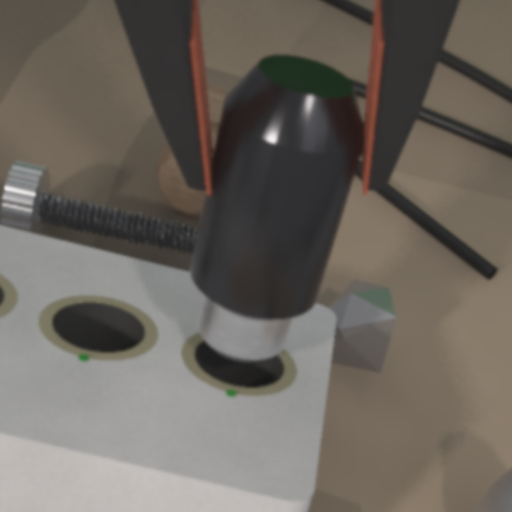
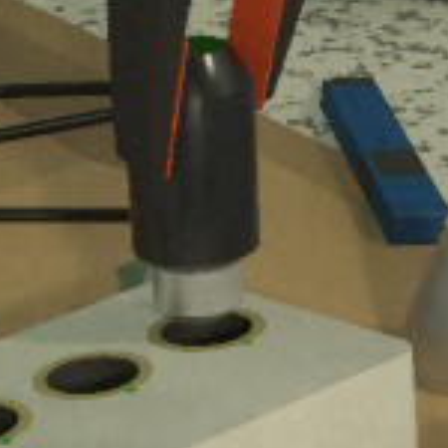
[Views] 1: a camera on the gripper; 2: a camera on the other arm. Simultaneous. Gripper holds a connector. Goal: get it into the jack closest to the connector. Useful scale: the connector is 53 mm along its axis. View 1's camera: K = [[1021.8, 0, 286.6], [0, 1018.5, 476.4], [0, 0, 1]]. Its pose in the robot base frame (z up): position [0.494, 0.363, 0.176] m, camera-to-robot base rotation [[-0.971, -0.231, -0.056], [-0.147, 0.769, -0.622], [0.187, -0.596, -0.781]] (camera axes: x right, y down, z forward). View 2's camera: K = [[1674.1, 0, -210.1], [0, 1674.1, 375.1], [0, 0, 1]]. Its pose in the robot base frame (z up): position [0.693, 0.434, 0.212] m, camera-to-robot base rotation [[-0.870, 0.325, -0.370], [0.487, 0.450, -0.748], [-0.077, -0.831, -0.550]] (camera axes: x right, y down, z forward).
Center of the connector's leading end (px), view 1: x=239, y=342
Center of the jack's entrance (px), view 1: x=239, y=361
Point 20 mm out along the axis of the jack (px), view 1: x=260, y=270
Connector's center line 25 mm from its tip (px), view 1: x=267, y=228
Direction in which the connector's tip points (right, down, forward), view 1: [-0.23, 0.72, 0.65]
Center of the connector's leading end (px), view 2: x=198, y=312
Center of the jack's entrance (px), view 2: x=205, y=328
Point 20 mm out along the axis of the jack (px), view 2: x=196, y=232
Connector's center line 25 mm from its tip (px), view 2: x=192, y=190
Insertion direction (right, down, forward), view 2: [0.18, 0.91, 0.37]
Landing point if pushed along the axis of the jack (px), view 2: x=200, y=329
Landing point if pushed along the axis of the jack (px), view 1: x=235, y=358
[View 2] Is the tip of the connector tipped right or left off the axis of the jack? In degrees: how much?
3° left
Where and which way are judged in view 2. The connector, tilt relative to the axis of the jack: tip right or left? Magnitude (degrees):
3° left
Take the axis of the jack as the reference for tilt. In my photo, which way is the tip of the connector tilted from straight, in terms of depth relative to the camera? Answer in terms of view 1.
Away from the camera
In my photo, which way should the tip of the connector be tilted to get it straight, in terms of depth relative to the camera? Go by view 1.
Toward the camera
